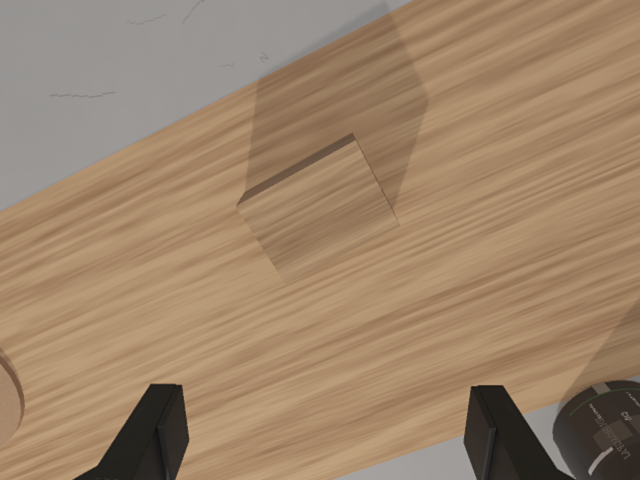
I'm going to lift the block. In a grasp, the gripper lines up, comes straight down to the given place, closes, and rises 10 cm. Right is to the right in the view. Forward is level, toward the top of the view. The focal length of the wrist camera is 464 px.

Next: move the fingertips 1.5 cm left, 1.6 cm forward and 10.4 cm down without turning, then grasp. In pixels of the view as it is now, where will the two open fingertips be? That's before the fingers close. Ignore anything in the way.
(212, 235) and (379, 235)

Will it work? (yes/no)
no

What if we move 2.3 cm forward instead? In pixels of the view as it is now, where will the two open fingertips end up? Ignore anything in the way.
(177, 343) and (476, 344)

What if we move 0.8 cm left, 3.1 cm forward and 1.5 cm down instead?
(162, 291) and (436, 292)

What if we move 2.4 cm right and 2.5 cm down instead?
(278, 361) and (517, 362)

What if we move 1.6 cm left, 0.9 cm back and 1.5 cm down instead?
(153, 400) and (401, 401)
